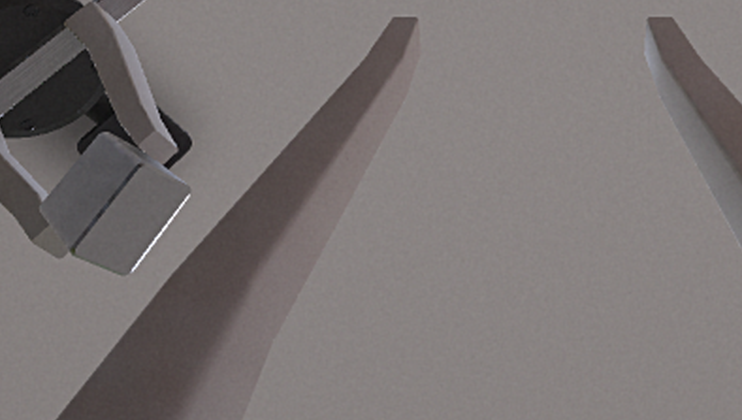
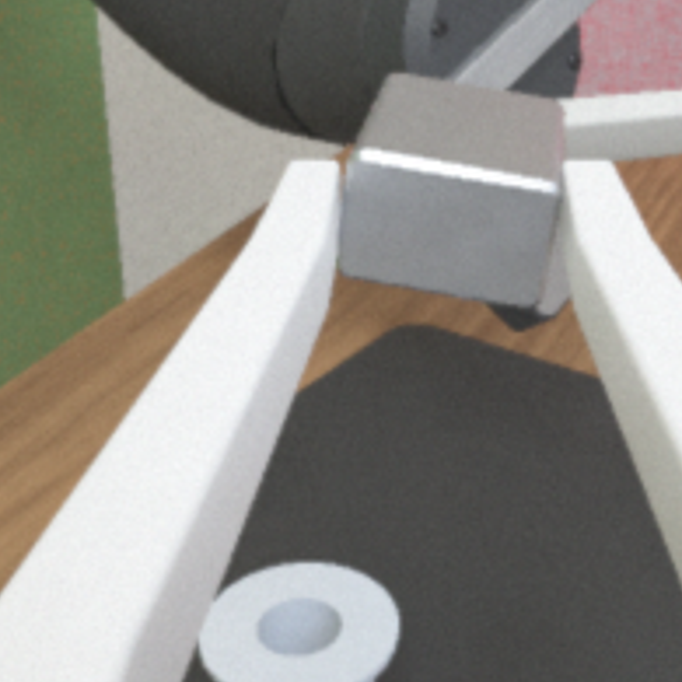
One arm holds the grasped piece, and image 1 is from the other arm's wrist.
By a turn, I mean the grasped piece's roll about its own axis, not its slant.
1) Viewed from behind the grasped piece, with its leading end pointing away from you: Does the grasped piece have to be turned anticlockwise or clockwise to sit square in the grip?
anticlockwise
